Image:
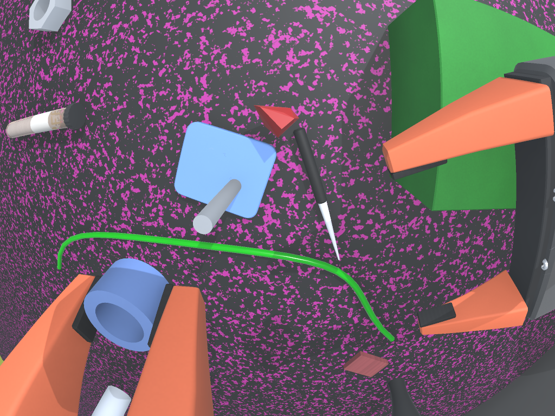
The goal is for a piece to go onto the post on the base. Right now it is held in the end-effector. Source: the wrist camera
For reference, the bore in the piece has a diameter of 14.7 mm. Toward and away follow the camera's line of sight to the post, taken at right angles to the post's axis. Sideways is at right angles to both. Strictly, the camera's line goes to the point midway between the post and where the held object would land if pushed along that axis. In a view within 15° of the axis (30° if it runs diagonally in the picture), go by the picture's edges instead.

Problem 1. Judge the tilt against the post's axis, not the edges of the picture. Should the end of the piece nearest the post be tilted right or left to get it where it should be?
right

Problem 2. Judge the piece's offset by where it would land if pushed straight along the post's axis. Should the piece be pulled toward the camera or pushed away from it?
pulled

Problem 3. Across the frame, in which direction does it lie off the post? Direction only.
left

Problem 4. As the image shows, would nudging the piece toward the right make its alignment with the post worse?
No
